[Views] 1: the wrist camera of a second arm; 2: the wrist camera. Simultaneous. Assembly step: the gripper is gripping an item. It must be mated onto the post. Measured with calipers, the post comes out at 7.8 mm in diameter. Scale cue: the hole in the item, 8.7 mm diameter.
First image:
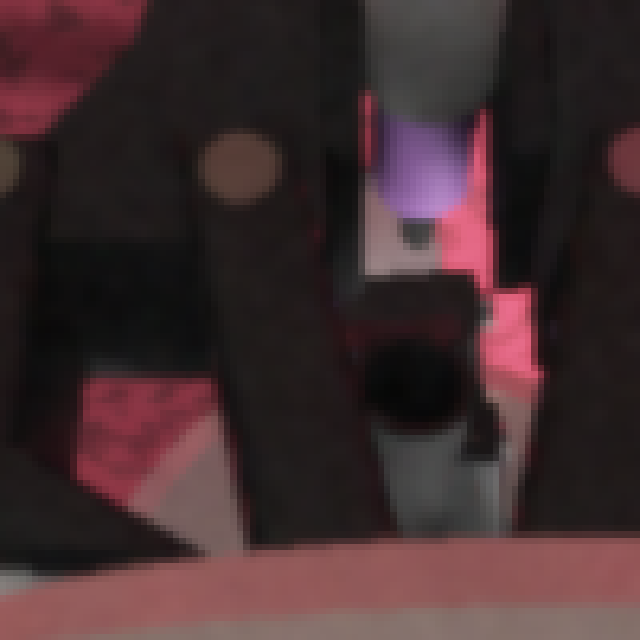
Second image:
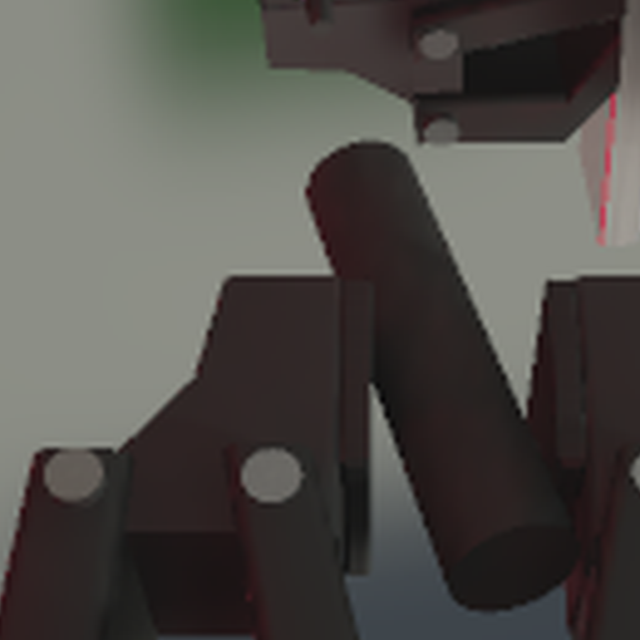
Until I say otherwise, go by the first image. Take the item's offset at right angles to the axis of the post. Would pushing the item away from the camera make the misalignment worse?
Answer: No
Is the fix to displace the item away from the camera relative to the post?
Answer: Yes
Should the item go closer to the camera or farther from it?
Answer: Farther
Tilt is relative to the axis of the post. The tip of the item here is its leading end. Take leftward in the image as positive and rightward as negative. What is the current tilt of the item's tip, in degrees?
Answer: -6°
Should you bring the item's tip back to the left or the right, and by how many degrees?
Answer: The left, 6°
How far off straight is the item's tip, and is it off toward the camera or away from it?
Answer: 10°, away from the camera
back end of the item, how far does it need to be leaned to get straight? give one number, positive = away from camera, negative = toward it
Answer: +10°
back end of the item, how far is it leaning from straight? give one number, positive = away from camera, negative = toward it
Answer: -10°
